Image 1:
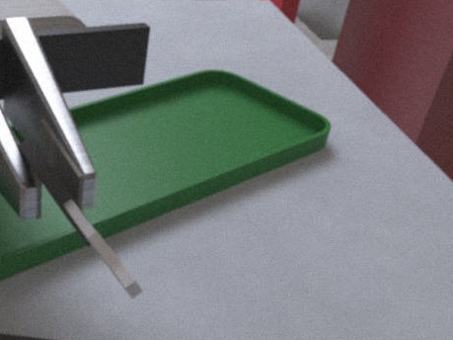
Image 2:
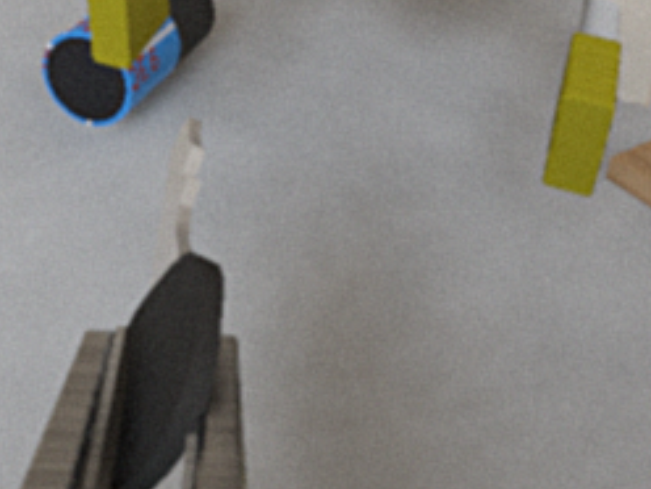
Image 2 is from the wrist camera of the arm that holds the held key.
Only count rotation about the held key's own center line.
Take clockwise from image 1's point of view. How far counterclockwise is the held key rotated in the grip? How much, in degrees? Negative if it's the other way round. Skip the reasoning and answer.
29.8
